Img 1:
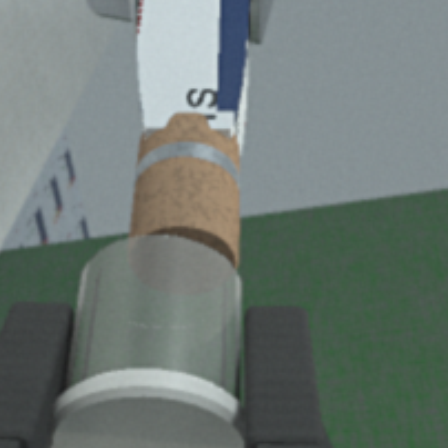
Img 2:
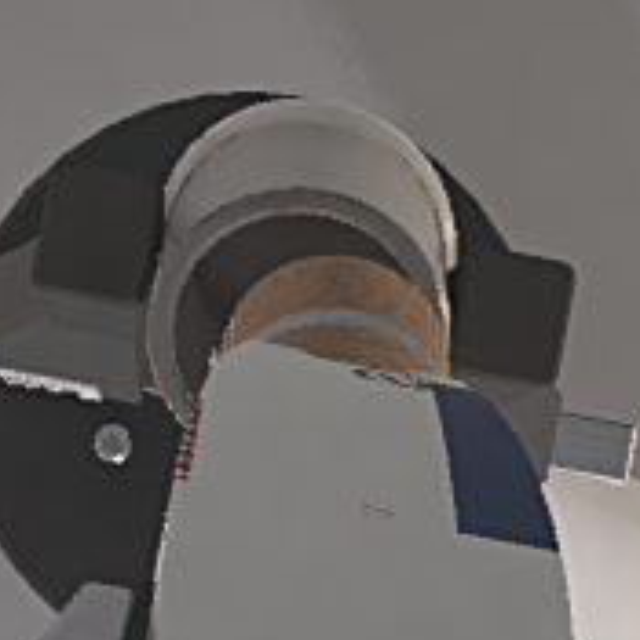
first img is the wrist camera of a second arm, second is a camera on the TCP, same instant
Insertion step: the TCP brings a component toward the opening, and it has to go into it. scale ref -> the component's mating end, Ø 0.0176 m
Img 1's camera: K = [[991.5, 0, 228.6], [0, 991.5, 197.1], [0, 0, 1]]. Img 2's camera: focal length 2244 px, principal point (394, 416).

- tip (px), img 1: (182, 262)
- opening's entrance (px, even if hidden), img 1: (161, 286)
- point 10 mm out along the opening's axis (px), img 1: (165, 237)
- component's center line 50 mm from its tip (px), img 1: (194, 62)
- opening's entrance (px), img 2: (297, 336)
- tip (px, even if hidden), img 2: (334, 361)
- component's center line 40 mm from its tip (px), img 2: (329, 569)
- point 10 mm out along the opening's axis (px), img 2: (294, 377)
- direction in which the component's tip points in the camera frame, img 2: [-0.02, -0.34, 0.94]
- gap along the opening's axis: 5 mm
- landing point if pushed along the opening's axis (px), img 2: (335, 340)
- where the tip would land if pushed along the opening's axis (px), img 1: (181, 287)

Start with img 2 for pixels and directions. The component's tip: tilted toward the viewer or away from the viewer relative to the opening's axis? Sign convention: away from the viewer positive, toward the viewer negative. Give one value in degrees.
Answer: 0

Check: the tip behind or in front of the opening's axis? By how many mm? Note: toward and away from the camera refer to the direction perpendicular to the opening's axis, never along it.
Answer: 0 mm

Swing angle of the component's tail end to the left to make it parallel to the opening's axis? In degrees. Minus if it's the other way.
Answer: 0
